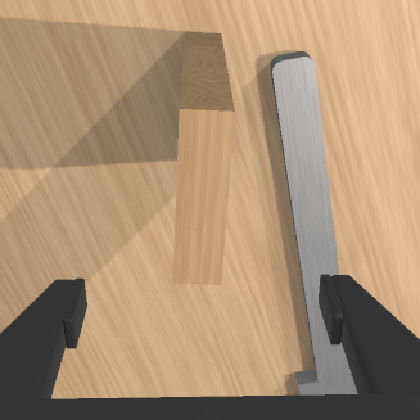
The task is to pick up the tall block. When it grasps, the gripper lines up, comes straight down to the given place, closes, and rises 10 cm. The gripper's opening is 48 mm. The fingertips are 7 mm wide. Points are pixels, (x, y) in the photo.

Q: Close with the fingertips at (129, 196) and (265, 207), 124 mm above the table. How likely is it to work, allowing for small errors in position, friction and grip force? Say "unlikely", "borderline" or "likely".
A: likely
